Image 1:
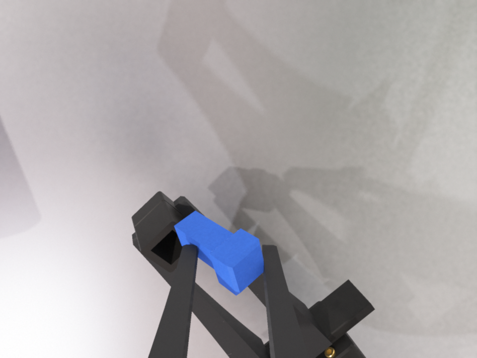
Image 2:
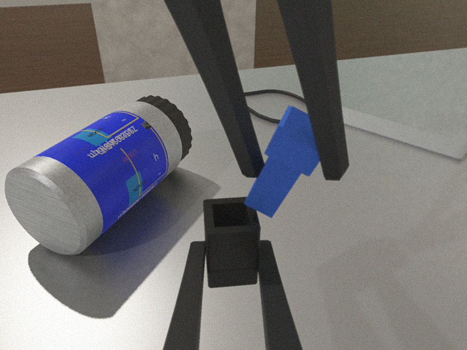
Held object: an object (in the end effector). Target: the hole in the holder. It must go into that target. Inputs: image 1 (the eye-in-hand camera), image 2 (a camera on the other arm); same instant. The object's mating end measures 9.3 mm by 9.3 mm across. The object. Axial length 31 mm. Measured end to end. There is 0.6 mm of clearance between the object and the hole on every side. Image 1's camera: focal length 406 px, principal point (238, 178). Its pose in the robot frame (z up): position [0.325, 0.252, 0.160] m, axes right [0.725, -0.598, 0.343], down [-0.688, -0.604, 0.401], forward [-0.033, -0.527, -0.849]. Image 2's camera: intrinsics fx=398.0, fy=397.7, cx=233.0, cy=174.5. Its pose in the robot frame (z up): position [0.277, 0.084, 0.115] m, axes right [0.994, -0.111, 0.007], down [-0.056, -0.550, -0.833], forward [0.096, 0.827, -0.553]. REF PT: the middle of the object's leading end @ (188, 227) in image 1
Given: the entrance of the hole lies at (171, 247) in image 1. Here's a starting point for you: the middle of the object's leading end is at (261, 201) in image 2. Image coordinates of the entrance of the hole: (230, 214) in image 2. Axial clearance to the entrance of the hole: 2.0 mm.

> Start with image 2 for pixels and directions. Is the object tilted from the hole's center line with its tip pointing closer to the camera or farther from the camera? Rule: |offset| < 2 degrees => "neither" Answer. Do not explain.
farther

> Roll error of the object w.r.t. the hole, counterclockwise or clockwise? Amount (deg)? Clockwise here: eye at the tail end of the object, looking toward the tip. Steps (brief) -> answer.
Across its tip, its midline runs from (248, 194) to (275, 208)
Matched to the hole, that would run from (247, 199) to (275, 203)
So it's rolled about 25° clockwise
Answer: 25 degrees clockwise

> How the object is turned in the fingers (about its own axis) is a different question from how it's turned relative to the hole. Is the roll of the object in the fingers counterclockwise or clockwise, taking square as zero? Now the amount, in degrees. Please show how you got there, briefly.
Across its tip, its midline runs from (248, 194) to (275, 208)
Square in the fingers, that would run from (249, 191) to (273, 210)
So it's rolled about 17° counterclockwise
Answer: 17 degrees counterclockwise

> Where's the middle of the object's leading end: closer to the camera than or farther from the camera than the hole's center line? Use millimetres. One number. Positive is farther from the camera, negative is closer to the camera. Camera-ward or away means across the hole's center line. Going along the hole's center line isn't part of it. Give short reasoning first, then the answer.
Image 2: tip at (261, 201), hole at (230, 214)
Image 1: tip at (188, 227), hole at (171, 247)
Let g be the gap along the axis, d the offset away from image 2's camera, and s the offset to the right in image 2
s ≈ 9.2 mm
In image 2 it looks 3.9 mm out along the axis: 0.76 g + 0.65 d - 0.03 s = 3.9
In image 1 it looks -4.1 mm out along the axis: 0.6 g - 0.76 d - 0.23 s = -4.1
Solving: g = 1.9 mm, d = 4.1 mm
Answer: 4.1

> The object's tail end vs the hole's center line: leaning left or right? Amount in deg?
19 degrees right

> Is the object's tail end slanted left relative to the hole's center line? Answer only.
no
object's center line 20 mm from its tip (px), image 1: (225, 253)
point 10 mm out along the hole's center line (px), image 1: (178, 264)
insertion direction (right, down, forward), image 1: [-0.36, -0.42, 0.83]
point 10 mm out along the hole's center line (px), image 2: (230, 187)
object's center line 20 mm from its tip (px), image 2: (289, 155)
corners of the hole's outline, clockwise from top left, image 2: (211, 204), (245, 202), (250, 224), (214, 227)
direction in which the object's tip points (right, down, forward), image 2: [-0.32, 0.66, 0.68]
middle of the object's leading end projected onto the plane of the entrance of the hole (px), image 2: (261, 206)
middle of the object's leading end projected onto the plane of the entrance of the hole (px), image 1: (186, 224)
